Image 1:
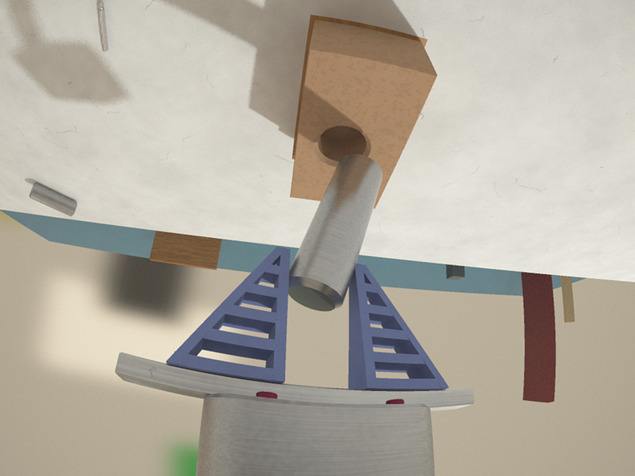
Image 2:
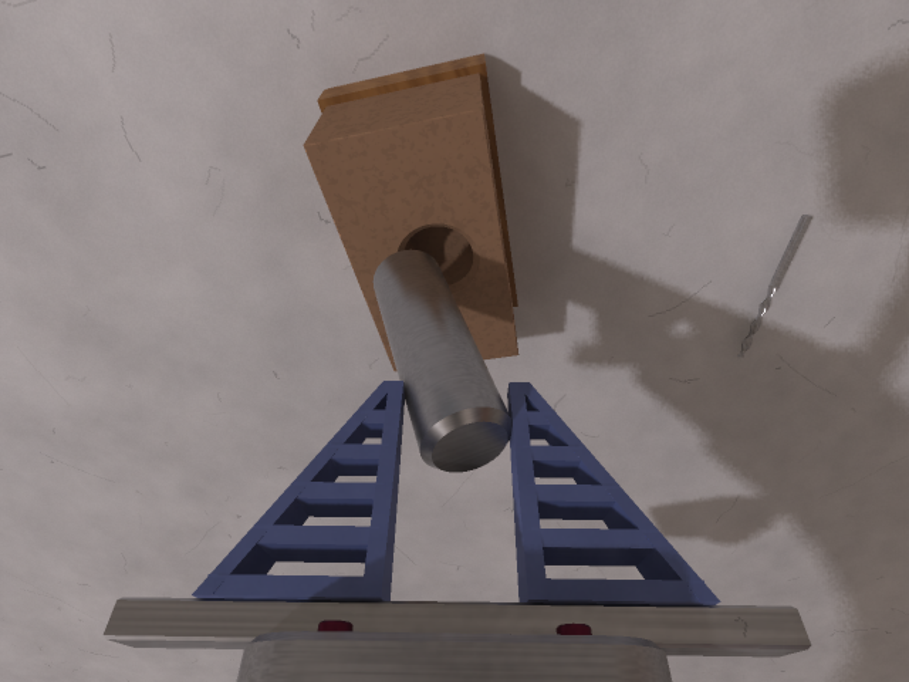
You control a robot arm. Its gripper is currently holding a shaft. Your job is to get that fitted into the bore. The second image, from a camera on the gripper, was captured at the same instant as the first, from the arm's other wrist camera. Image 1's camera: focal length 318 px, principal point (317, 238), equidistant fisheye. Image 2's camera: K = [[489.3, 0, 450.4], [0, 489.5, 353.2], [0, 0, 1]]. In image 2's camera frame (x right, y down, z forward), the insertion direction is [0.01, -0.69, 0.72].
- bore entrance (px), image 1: (342, 147)
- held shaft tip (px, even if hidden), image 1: (360, 169)
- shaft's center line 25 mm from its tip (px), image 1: (345, 210)
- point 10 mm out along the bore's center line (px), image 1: (342, 163)
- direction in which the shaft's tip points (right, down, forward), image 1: [0.33, -0.77, 0.55]
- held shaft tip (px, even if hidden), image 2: (406, 276)
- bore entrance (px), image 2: (438, 261)
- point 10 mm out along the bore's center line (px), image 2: (437, 280)
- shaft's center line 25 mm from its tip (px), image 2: (425, 329)
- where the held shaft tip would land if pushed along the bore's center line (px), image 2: (408, 258)
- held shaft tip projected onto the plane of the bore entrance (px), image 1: (360, 154)
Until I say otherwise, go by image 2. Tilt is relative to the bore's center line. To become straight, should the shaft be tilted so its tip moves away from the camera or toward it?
It should be tilted so its tip moves toward the camera.
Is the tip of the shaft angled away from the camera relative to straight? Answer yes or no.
yes
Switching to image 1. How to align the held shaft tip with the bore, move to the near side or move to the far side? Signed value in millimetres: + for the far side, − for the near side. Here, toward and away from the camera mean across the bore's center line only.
-4.6
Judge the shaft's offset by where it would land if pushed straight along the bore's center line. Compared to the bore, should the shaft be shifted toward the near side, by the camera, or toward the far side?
Toward the near side, 4.6 mm.
